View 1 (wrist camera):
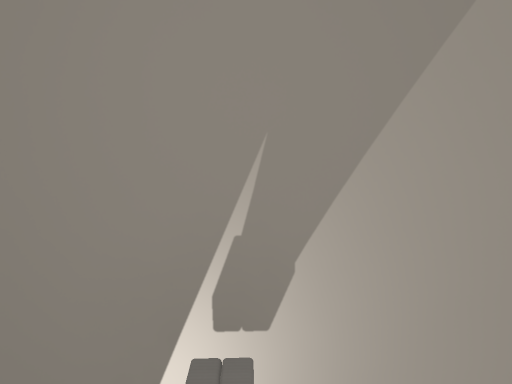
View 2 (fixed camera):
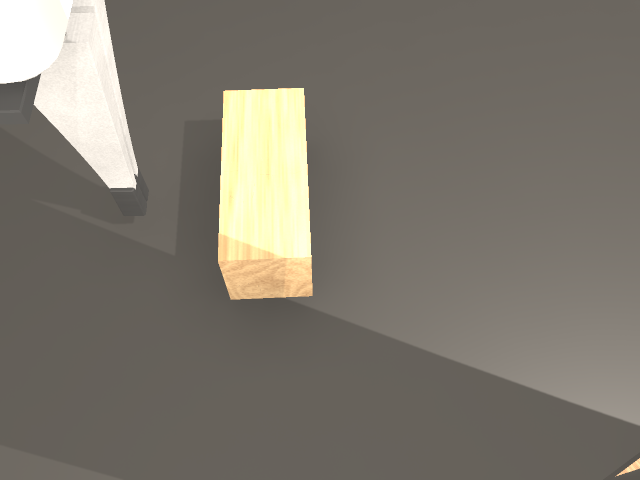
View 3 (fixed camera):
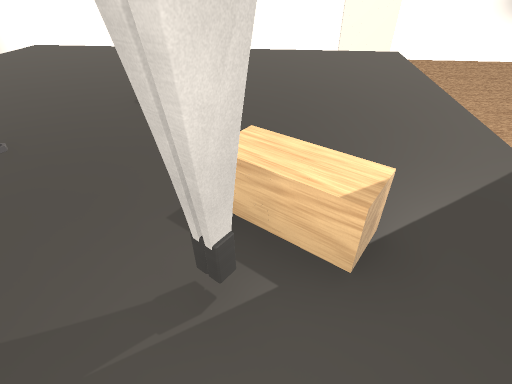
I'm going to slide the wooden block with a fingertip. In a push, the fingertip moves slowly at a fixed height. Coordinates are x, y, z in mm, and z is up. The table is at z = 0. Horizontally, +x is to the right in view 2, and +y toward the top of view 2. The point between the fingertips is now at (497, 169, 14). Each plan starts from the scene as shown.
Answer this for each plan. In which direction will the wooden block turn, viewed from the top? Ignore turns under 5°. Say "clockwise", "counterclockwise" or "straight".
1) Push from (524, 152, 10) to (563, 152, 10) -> counterclockwise
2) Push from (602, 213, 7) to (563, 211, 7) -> counterclockwise
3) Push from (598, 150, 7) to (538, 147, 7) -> clockwise
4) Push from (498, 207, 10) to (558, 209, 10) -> clockwise
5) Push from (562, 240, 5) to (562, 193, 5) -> straight
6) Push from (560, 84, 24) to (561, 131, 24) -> straight
